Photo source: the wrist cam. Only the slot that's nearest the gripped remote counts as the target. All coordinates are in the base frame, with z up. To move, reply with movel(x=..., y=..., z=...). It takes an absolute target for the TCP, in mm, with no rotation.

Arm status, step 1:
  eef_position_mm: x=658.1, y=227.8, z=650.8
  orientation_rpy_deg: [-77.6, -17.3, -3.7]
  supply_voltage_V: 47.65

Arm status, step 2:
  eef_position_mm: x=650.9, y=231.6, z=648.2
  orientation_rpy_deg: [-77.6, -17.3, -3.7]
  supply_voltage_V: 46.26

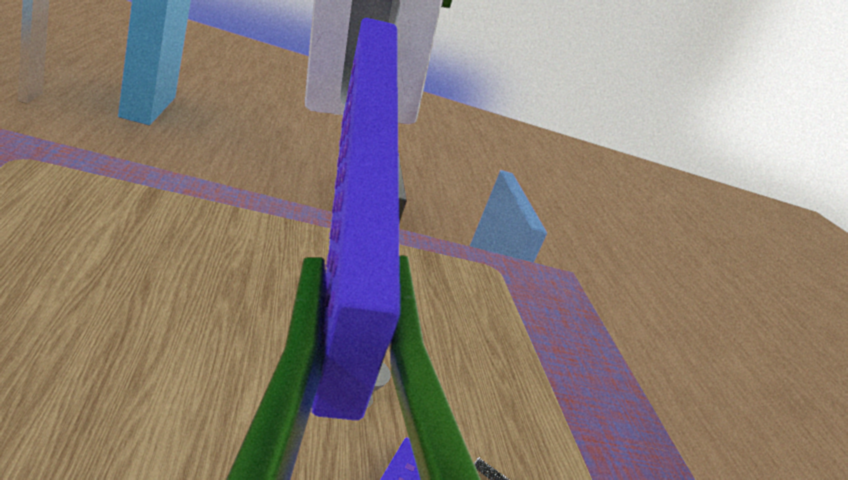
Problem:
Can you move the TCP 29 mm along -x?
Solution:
movel(x=621.9, y=231.6, z=648.2)
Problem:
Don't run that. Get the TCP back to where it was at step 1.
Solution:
movel(x=658.1, y=227.8, z=650.8)
